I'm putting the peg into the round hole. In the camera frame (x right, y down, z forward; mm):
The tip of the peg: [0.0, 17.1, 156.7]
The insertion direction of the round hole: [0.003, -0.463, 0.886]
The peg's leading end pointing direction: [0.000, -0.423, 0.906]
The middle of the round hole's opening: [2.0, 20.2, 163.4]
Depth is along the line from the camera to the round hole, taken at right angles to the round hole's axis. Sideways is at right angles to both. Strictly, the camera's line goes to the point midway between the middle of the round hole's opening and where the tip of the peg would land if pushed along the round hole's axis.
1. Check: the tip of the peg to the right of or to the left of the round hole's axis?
left

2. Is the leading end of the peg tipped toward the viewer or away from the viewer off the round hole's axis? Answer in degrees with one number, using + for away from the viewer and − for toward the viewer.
3

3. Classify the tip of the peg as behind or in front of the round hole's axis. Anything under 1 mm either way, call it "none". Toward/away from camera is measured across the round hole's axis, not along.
in front
